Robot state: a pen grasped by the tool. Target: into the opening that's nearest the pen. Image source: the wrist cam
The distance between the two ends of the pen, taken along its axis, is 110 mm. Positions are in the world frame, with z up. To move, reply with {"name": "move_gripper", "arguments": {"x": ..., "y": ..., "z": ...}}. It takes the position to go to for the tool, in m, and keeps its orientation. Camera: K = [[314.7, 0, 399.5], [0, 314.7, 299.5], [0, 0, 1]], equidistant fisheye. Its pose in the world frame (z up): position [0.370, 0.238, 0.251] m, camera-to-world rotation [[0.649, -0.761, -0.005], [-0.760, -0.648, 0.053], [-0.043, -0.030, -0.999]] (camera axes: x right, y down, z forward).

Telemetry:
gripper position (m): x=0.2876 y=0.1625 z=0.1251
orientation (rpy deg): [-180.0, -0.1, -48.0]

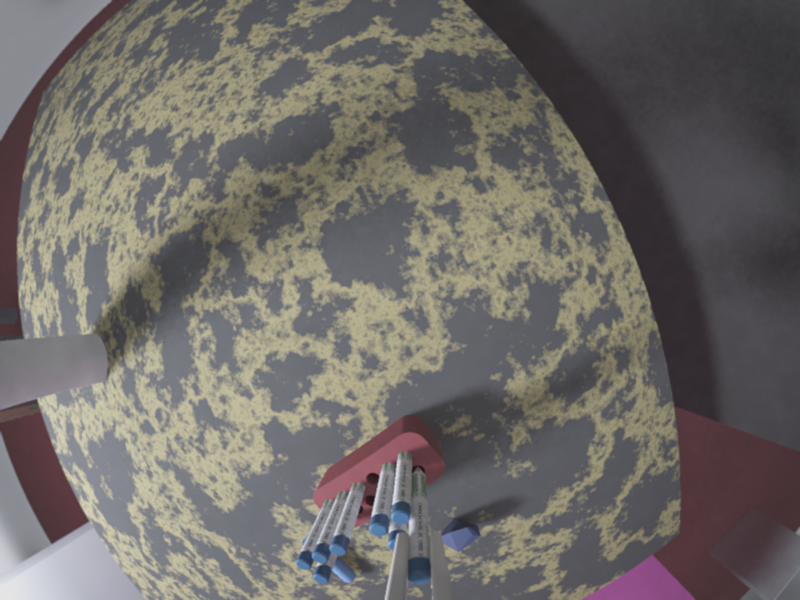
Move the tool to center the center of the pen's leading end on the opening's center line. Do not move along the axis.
{"name": "move_gripper", "arguments": {"x": 0.2834, "y": 0.1590, "z": 0.1251}}
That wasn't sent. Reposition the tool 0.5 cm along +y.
{"name": "move_gripper", "arguments": {"x": 0.2876, "y": 0.1675, "z": 0.1251}}
